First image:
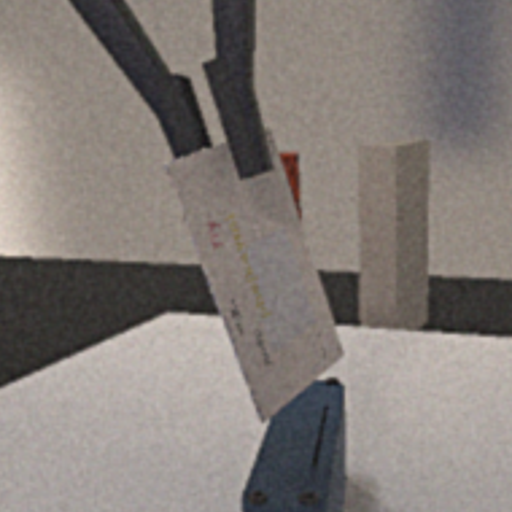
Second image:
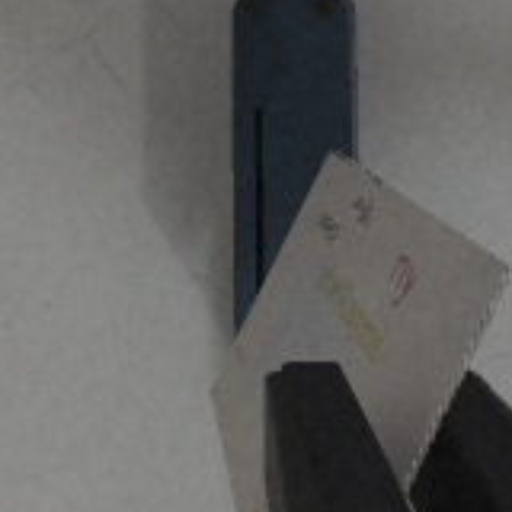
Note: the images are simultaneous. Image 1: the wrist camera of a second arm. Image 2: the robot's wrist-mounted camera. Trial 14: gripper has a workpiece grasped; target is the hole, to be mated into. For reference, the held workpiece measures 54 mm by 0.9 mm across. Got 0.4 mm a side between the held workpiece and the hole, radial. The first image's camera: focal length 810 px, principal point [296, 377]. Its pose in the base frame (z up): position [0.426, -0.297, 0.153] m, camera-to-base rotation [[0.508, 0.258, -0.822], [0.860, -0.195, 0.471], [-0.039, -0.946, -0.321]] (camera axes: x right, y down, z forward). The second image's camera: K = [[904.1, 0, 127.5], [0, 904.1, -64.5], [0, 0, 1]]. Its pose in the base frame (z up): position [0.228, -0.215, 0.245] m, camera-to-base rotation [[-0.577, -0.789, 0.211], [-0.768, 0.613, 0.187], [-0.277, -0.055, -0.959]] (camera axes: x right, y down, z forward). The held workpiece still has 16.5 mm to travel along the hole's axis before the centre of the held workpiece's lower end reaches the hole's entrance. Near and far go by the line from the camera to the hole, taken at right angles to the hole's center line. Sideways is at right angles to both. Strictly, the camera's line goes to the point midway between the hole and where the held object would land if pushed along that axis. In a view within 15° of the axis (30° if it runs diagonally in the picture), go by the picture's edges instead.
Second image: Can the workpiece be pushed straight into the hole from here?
Not yet. Swing the workpiece's tail end 14 deg left and 8 deg to the far side, pivoting on its tip. Roll it 28 deg counterclockwise, as seen from its tail end. Shift the workpiece 5.5 mm left. Then push it straight in.
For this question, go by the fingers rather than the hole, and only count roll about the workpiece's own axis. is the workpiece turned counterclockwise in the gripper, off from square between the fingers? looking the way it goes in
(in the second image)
no
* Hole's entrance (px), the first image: [320, 434]
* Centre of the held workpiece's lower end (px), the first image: [305, 387]
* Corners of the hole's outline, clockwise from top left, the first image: [324, 406], [328, 406], [316, 466], [311, 466]
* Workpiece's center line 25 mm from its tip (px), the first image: [282, 321]
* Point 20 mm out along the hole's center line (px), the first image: [319, 380]
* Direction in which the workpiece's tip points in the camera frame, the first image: [0.32, 0.90, 0.30]
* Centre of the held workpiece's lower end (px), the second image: [273, 268]
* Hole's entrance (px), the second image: [259, 233]
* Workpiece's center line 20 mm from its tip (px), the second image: [291, 300]
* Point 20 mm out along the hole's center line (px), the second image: [246, 259]
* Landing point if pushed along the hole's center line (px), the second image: [282, 246]
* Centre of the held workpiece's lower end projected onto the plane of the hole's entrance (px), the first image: [307, 431]
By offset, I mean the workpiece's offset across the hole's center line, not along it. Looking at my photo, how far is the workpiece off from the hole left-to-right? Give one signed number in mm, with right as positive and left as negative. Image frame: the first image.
-4.7 mm
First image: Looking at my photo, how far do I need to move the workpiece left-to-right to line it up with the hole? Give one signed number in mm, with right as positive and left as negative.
+4.7 mm
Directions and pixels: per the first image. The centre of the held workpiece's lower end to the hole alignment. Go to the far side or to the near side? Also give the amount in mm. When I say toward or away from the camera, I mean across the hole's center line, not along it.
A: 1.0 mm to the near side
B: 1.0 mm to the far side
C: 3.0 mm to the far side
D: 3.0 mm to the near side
D
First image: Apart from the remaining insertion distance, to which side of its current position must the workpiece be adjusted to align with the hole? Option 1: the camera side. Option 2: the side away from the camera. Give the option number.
1
